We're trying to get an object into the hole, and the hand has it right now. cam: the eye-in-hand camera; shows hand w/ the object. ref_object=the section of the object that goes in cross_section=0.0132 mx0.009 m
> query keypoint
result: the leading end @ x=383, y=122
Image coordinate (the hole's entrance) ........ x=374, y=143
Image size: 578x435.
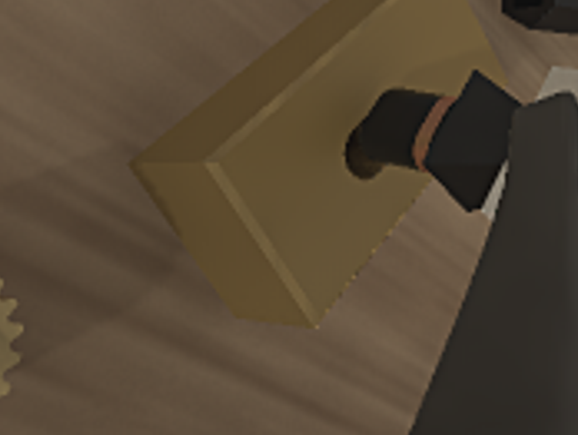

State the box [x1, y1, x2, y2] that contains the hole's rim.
[345, 108, 400, 179]

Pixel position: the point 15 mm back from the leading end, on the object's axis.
x=448, y=135

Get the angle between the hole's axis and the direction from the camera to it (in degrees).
42

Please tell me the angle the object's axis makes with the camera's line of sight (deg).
46

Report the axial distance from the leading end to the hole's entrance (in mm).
5.1

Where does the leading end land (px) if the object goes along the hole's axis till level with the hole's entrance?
x=364, y=123

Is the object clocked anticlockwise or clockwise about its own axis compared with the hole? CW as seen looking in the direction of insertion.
anticlockwise

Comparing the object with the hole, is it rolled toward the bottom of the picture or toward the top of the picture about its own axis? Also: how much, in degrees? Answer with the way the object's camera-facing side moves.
18 degrees down

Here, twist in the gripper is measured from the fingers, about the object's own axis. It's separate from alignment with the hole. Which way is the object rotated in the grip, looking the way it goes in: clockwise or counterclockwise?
counterclockwise

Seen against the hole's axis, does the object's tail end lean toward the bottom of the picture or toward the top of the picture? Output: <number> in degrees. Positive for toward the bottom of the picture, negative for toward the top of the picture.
10

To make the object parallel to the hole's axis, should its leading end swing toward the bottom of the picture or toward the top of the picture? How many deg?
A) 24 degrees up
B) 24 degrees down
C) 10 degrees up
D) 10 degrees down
D

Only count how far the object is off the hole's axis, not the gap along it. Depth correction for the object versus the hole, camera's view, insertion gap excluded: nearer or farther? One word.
farther

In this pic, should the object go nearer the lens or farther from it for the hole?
Farther

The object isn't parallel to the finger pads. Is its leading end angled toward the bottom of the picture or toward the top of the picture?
up
